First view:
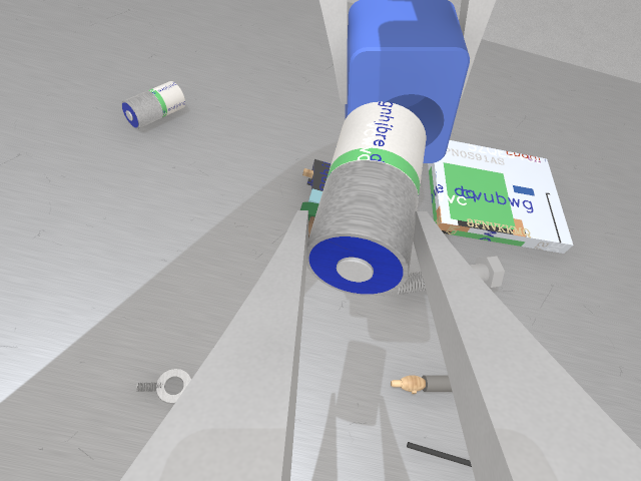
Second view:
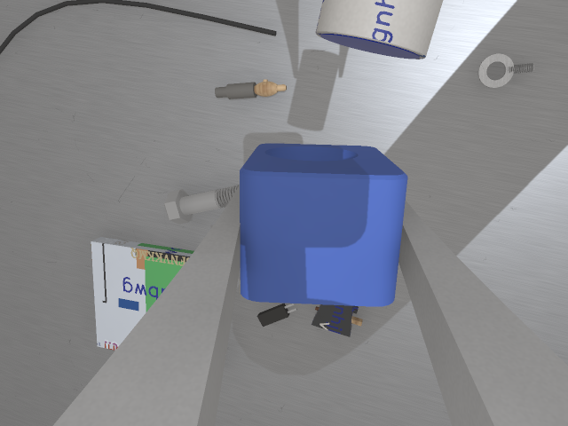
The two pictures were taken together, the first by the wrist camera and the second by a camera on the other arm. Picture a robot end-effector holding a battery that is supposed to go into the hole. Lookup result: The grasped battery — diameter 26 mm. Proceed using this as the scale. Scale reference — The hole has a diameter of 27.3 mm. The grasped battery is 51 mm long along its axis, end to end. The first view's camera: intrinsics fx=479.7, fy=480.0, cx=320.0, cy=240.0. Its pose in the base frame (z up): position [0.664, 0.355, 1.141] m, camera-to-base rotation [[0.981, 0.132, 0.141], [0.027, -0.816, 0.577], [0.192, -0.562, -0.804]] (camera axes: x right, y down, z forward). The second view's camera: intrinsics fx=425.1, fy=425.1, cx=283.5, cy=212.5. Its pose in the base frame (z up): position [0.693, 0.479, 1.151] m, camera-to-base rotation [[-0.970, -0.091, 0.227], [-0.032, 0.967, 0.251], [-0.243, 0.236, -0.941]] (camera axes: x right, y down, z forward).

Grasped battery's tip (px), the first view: (383, 136)
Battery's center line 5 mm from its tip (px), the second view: (375, 24)
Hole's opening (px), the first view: (406, 125)
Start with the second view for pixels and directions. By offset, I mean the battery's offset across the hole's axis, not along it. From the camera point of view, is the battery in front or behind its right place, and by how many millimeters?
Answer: In front, 17.0 mm
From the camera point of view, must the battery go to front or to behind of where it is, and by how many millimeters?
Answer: To behind, 17.0 mm
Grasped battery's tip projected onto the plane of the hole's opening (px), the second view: (360, 165)
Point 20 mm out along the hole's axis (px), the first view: (411, 162)
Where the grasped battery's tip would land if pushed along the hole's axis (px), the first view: (378, 83)
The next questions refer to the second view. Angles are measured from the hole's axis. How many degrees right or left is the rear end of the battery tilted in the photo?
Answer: 11.4° right.
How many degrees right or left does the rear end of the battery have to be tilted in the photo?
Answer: 11.4° left.
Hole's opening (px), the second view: (311, 152)
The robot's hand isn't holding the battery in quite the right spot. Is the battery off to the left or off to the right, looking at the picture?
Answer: It's off to the right.
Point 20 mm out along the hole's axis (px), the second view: (314, 81)
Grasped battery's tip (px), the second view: (369, 47)
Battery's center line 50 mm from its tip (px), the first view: (355, 267)
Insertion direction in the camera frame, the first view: [0.02, -0.79, 0.61]
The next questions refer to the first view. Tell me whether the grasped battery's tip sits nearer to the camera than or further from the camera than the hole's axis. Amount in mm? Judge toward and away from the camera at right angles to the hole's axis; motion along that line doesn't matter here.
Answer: Nearer, 20.0 mm
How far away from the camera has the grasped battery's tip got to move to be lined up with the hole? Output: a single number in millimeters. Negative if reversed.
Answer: 20.0
